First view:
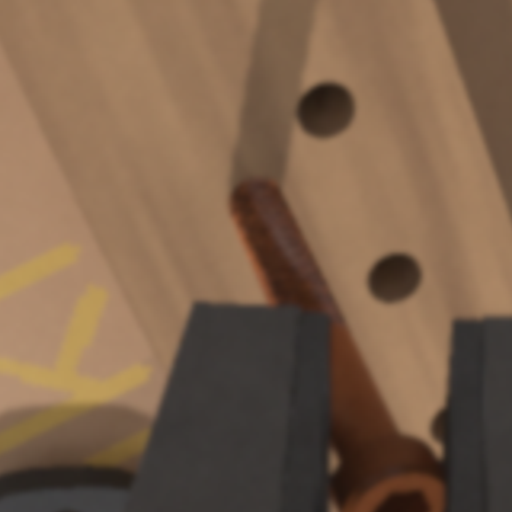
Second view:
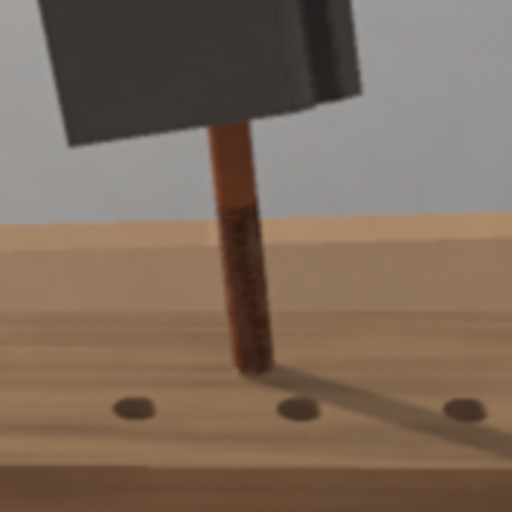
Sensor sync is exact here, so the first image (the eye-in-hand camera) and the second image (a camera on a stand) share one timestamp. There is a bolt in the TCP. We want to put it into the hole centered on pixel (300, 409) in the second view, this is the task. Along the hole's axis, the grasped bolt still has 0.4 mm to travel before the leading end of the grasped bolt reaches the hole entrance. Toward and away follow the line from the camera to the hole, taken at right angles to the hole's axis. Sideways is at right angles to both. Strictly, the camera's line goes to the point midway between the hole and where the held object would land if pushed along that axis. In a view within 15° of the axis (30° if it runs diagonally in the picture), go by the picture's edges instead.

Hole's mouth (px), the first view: [326, 110]
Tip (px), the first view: [254, 200]
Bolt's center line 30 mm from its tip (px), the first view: [389, 488]
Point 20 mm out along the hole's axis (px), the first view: [416, 241]
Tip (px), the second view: [253, 366]
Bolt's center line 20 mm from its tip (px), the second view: [233, 169]
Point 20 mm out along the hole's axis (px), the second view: [307, 208]
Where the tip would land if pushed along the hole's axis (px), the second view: [253, 369]
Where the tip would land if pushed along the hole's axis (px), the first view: [253, 197]
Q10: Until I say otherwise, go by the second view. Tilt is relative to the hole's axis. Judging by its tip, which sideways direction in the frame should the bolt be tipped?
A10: Left
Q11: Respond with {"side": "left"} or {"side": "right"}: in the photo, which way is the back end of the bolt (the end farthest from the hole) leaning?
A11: {"side": "left"}
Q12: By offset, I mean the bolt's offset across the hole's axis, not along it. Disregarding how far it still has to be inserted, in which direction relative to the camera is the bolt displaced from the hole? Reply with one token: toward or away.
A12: away
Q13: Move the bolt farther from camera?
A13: No
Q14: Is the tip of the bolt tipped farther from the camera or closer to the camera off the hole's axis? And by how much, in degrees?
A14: Closer, 1°
